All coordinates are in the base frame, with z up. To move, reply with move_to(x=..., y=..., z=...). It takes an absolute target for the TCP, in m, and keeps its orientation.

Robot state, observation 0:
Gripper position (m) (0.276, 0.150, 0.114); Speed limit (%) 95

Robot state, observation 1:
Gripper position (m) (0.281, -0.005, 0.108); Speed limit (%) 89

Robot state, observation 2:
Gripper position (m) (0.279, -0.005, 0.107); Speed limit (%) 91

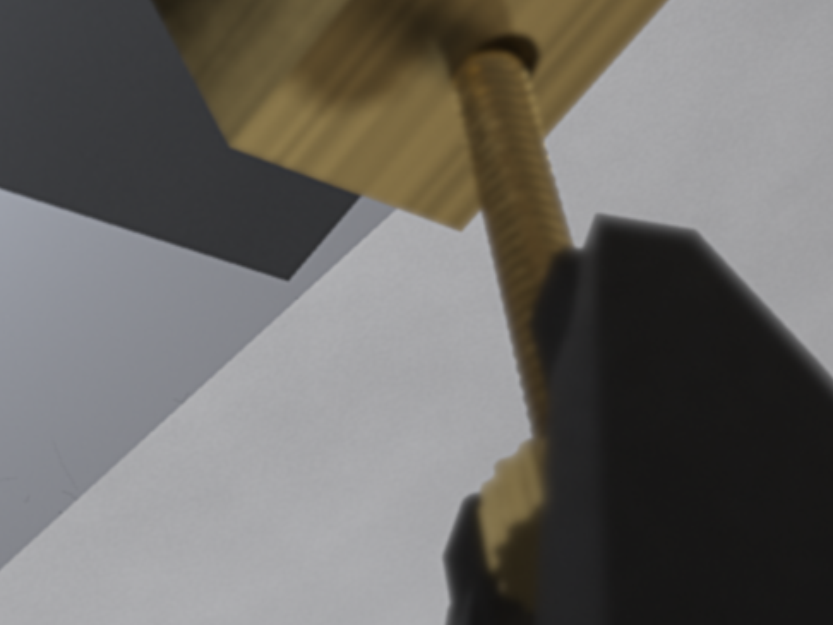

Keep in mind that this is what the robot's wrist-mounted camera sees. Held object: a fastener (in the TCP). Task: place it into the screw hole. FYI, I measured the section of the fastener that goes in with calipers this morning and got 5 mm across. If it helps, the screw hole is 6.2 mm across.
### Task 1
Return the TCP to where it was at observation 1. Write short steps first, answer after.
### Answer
Now at (0.279, -0.005, 0.107)
Move by (0.002, 0.000, 0.001)
x: 0.279 + 0.002 = 0.281
y: -0.005 + 0.000 = -0.005
z: 0.107 + 0.001 = 0.108
Final answer: move_to(x=0.281, y=-0.005, z=0.108)
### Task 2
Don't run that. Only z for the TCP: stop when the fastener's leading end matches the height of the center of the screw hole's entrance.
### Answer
move_to(x=0.279, y=-0.005, z=0.106)
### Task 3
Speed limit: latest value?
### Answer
91%
